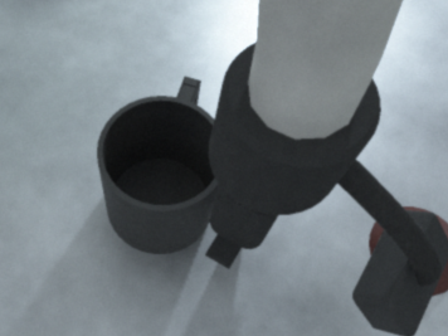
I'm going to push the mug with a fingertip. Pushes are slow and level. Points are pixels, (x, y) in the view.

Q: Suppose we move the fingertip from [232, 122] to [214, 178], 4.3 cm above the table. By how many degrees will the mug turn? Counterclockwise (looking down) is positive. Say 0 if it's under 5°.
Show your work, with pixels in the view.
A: In the view, it goes mostly down.
The center of mass is at [163, 176]. Projected to the push's height, it's at [163, 171].
The push's line passes right of the center of mass.
Pushing down, right of the center of mass, turns it clockwise.
Answer: -28
